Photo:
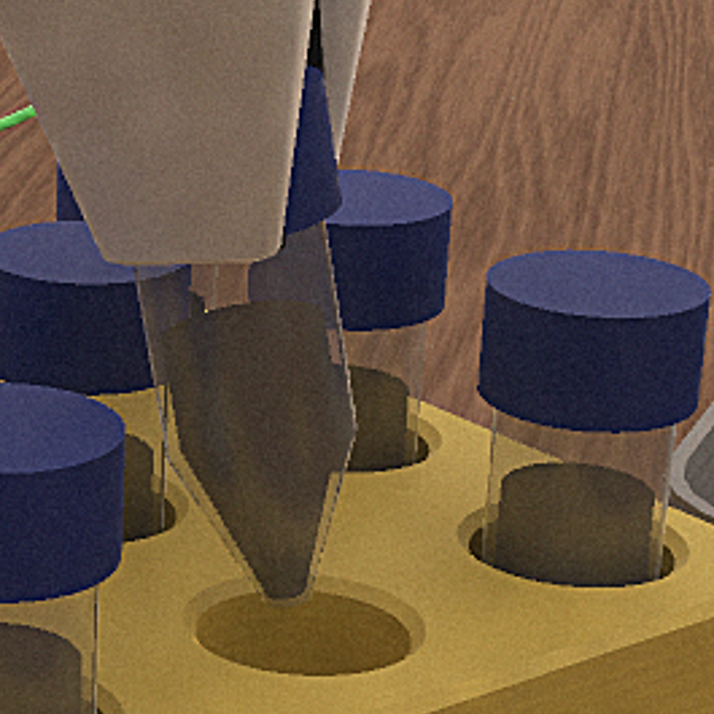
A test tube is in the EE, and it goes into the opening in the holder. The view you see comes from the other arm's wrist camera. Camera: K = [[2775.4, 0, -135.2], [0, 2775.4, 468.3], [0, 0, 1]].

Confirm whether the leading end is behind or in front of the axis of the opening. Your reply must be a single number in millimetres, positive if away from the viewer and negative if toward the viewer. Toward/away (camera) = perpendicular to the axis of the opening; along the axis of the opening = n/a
+0.3

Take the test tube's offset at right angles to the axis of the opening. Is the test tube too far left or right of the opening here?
left

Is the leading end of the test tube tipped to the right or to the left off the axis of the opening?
right

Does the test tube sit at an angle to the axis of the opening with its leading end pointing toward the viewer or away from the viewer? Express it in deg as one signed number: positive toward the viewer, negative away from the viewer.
+2
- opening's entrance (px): (303, 622)
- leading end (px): (287, 598)
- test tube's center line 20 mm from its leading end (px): (257, 419)
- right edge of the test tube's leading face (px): (310, 595)
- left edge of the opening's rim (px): (195, 615)
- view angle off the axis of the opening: 65°
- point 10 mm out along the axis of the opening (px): (308, 534)
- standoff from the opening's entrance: 2.5 mm
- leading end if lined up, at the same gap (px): (304, 600)
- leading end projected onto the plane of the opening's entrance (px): (285, 620)
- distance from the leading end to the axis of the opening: 1.8 mm
